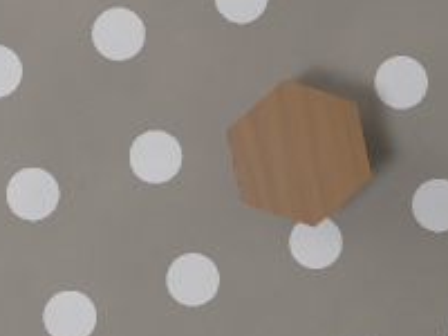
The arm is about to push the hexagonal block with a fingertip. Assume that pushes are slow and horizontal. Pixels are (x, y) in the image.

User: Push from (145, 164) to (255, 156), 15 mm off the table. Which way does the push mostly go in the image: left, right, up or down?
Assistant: right

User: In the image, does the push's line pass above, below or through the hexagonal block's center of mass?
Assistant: Through it

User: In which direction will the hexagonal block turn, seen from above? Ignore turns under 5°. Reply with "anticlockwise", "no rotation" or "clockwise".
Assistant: no rotation
